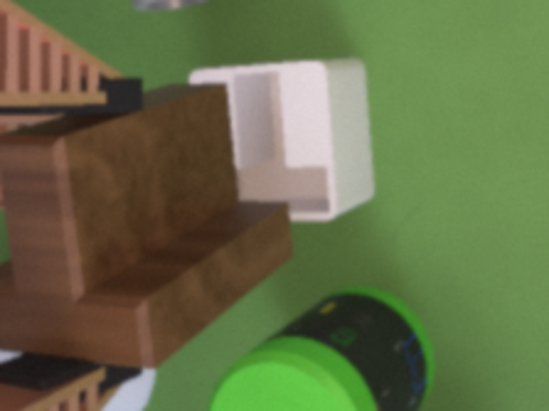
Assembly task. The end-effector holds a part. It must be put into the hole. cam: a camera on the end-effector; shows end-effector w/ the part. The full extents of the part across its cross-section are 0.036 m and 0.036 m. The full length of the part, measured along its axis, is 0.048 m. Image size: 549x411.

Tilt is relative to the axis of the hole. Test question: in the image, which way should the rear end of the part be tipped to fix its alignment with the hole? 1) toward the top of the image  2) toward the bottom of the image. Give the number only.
1
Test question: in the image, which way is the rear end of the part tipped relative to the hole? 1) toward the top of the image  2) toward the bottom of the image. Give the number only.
2
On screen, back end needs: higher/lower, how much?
Higher, 7°
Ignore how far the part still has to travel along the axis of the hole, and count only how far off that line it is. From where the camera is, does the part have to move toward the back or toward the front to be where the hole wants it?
back
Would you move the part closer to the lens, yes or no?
No
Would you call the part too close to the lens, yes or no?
Yes
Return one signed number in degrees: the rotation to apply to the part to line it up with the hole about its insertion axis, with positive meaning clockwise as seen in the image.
-3
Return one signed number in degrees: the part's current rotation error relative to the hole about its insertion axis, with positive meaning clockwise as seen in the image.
3
